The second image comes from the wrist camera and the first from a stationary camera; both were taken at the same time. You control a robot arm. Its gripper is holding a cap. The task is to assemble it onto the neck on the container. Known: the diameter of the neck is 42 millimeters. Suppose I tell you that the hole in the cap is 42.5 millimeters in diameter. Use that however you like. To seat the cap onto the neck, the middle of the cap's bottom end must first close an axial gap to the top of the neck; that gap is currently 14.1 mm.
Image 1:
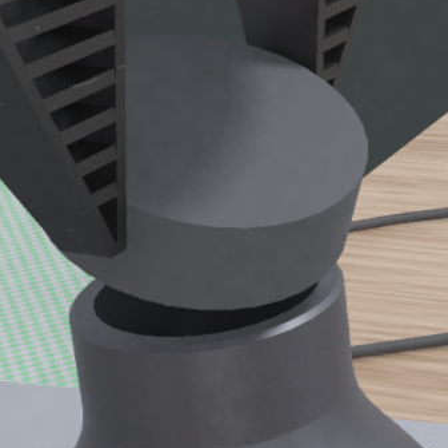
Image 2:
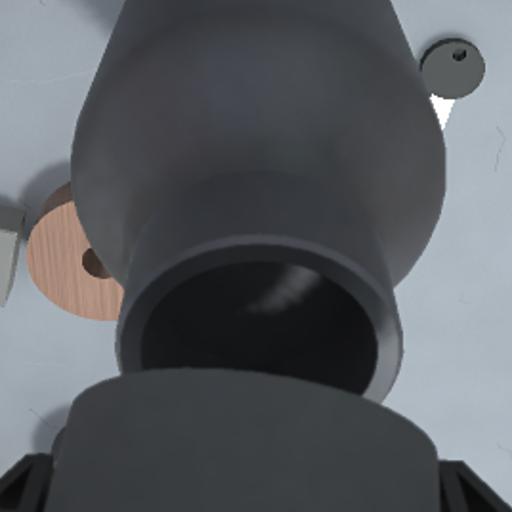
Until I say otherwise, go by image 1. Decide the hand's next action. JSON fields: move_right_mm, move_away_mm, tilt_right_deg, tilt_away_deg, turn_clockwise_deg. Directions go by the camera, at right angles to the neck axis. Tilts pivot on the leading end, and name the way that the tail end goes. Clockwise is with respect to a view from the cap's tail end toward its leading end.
{"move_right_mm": 0.4, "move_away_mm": 1.1, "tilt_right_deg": -14, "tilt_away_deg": 20, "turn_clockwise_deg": 0}
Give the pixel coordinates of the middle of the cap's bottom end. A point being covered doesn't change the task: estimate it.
(194, 205)
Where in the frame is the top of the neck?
(207, 288)
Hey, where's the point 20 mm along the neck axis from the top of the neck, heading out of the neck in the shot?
(192, 166)
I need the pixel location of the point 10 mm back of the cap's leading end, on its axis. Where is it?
(204, 153)
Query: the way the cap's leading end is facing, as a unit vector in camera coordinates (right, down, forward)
[-0.26, 0.82, 0.52]
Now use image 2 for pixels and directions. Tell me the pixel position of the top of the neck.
(259, 356)
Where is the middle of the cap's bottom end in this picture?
(250, 440)
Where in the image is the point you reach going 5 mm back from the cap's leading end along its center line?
(246, 482)
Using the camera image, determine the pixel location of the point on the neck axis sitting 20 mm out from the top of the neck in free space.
(259, 479)
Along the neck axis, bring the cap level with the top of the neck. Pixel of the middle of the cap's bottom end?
(251, 358)
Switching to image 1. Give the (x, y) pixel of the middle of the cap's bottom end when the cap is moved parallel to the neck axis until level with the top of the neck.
(205, 291)
